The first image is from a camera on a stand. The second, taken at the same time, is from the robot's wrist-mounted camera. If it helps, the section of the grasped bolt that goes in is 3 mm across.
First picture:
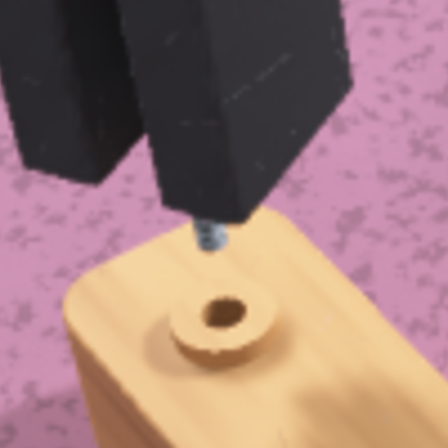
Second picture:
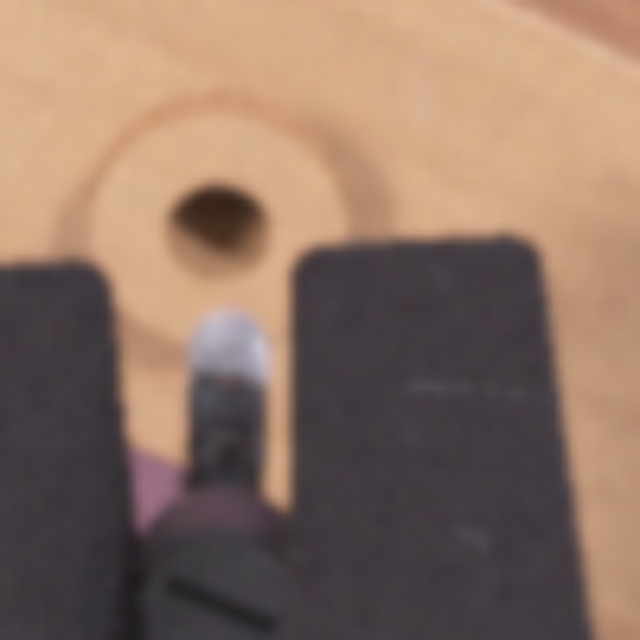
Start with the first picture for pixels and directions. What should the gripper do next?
It's lined up and straight, so slide it straight in.
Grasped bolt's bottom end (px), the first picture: x=212, y=242
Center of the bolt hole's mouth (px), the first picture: x=223, y=312
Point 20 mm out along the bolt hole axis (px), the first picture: x=190, y=153
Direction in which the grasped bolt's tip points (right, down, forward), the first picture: [0.02, 0.72, 0.69]
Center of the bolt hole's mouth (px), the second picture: x=218, y=232
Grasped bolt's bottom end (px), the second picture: x=228, y=344
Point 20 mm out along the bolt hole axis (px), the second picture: x=208, y=477
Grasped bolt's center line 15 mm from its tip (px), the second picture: x=223, y=544
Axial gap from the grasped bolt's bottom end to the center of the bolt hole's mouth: 9.4 mm
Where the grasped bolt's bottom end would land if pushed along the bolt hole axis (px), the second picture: x=232, y=236
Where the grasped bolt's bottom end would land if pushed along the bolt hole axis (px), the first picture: x=227, y=315
